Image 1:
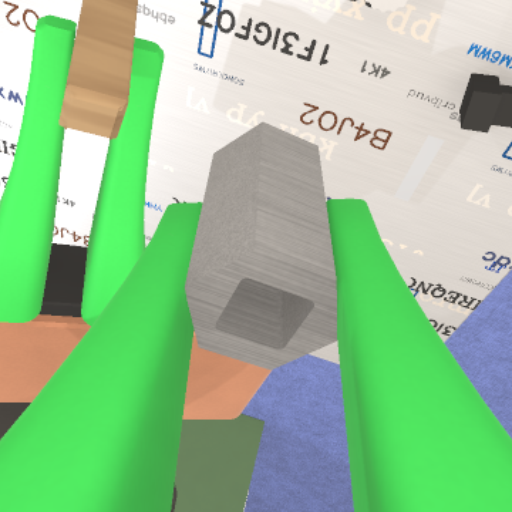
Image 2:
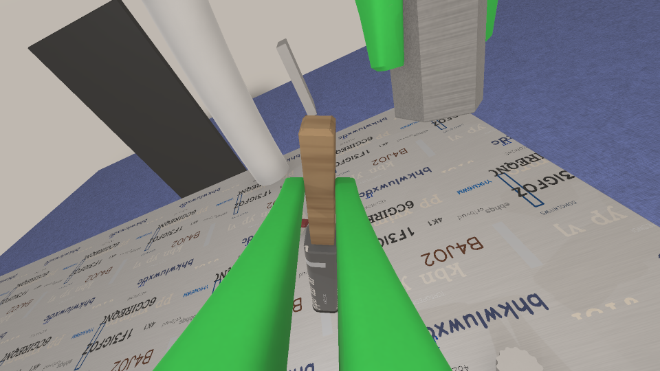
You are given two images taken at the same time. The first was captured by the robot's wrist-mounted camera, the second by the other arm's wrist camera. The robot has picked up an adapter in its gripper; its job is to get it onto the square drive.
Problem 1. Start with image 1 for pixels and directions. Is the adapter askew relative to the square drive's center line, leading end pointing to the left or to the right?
right
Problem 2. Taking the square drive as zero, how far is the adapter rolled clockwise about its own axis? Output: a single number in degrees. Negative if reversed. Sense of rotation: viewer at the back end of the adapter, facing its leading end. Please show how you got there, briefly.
Across its leading end, its midline runs from [217, 154] to [316, 195]
Matched to the square drive, that would run from [217, 154] to [316, 195]
So it's rolled about 0°
=> 0
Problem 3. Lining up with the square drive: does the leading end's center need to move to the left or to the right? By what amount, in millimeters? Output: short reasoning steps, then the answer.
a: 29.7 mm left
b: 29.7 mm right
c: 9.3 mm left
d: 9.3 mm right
Leading end at [268, 175], square drive at [92, 119]
Gap along the axis ≈ 3.8 mm
Pushed straight on, it lands at [266, 159]
Its miss has a component of 174.0 px to the right
Scale that way ≈ 5.85 px/mm
Offset = 174.0 / 5.85 = 29.7 mm
=> a
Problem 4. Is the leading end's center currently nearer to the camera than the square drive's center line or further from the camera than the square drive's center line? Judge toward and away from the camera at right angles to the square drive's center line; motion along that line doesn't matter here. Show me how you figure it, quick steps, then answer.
Image 1: leading end at [268, 175], square drive at [92, 119]
Image 2: leading end at [437, 109], square drive at [317, 121]
Let g be the gap along the axis, d the offset away from image 1's camera, and s the offset to the right in image 1
s ≈ 29.7 mm
In image 1 it looks 3.7 mm out along the axis: 0.71 g + 0.68 d - 0.16 s = 3.7
In image 2 it looks 1.8 mm out along the axis: 0.87 g - 0.49 d + 0.09 s = 1.8
Solving: g = 3.8 mm, d = 8.5 mm
=> further
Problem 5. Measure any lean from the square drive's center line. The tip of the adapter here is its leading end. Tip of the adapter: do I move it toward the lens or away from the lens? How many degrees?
Toward the lens, 20°
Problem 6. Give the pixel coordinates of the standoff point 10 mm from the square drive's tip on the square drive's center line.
[85, 166]
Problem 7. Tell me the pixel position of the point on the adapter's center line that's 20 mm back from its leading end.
[266, 242]
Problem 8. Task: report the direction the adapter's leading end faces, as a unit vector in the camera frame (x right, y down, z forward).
[0.01, -0.59, 0.81]
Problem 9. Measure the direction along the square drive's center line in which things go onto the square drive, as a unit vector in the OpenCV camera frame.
[-0.08, -0.83, 0.55]
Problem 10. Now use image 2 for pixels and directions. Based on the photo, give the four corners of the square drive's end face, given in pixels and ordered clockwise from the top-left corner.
[305, 114], [333, 115], [331, 130], [301, 129]
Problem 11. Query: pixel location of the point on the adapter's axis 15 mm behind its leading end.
[435, 43]
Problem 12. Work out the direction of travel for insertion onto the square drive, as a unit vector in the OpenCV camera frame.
[0.01, 0.71, 0.70]
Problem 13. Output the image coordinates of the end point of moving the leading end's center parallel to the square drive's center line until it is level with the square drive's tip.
[433, 122]
